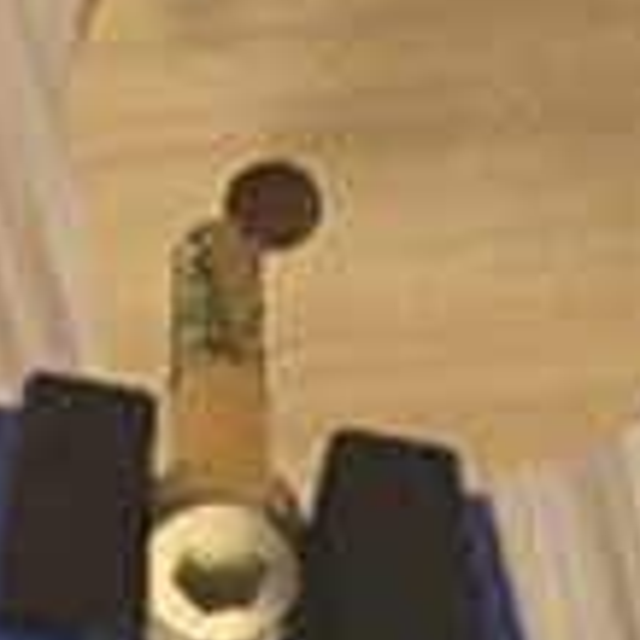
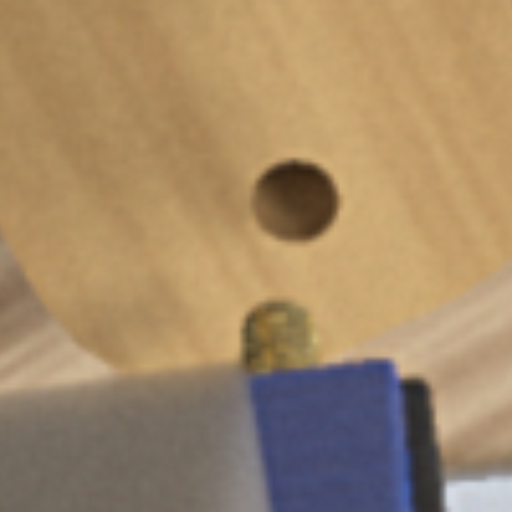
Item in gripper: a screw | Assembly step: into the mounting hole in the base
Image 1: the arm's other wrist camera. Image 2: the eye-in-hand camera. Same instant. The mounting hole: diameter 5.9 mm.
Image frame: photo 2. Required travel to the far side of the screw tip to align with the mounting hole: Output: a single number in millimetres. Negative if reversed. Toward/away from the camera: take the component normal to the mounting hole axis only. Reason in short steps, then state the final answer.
Photo 2: leading end at (279, 333), mounting hole at (295, 201)
Photo 1: leading end at (217, 258), mounting hole at (272, 207)
Let g be the gap along the axis, d the offset away from photo 2's camera, and s the offset to the right in photo 2
s ≈ -0.9 mm
In photo 2 it looks 8.2 mm out along the axis: 0.34 g + 0.94 d + 0.01 s = 8.2
In photo 1 it looks 2.7 mm out along the axis: 0.36 g - 0.39 d + 0.85 s = 2.7
Solving: g = 13.7 mm, d = 3.8 mm
Answer: -3.8

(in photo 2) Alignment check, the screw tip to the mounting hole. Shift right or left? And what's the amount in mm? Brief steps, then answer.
Leading end at (279, 333), mounting hole at (295, 201)
Gap along the axis ≈ 13.6 mm
Pushed straight in, it lands at (281, 255)
Its miss has a component of 13.2 px left
Scale that way ≈ 15.08 px/mm
Offset = 13.2 / 15.08 = 0.9 mm
Answer: Right, 0.9 mm
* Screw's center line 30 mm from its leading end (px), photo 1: (219, 500)
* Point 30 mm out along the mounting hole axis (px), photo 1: (283, 421)
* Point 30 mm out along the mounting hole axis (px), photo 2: (293, 382)
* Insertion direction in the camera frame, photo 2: [0.00, -0.39, 0.92]
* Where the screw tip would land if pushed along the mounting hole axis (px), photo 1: (217, 171)
